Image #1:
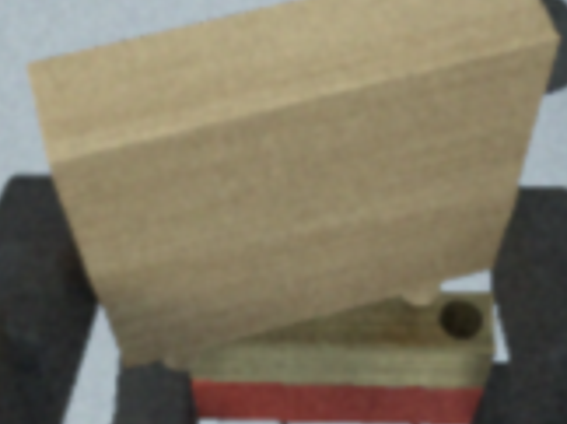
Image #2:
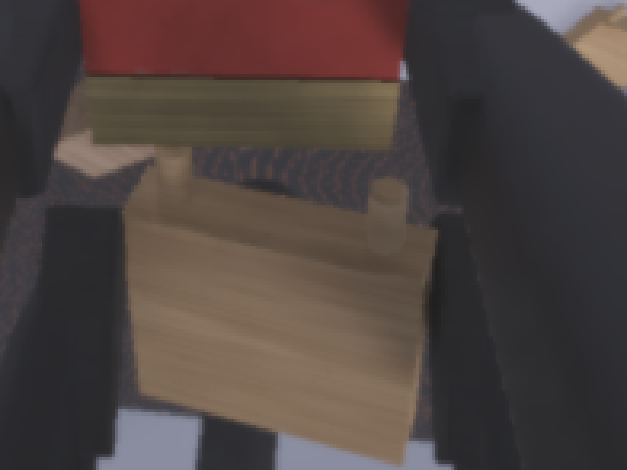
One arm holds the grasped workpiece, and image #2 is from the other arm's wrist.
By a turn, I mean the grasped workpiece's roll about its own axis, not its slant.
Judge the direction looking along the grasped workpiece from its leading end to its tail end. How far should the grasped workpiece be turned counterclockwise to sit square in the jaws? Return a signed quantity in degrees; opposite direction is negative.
17
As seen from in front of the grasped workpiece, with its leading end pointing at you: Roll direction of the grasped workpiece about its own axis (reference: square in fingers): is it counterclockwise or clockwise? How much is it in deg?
17 degrees clockwise
